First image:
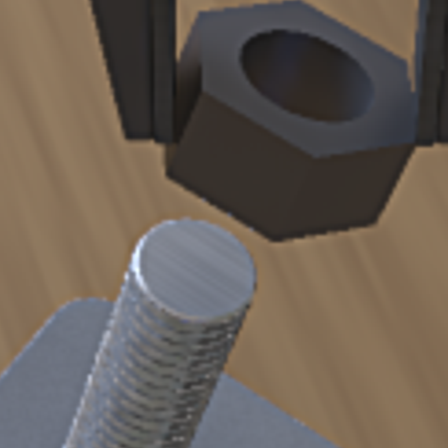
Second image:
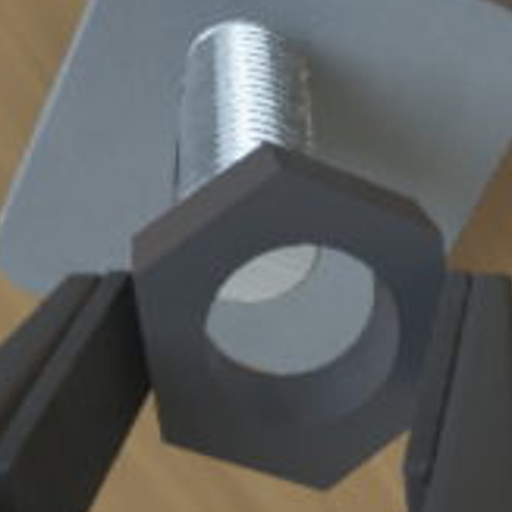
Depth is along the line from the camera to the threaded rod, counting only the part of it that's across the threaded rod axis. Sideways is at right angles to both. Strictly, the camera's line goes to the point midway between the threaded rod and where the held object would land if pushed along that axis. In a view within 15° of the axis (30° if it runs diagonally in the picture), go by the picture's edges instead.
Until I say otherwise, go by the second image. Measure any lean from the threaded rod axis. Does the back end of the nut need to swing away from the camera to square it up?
Yes

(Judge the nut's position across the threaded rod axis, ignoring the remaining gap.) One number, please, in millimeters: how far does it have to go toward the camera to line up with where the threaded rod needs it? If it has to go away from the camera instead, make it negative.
-4.1 mm

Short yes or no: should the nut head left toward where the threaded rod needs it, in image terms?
Yes

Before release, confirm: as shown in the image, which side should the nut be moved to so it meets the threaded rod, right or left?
Left

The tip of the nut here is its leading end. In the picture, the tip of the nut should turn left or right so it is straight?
right

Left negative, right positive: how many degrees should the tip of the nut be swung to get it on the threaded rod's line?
5°
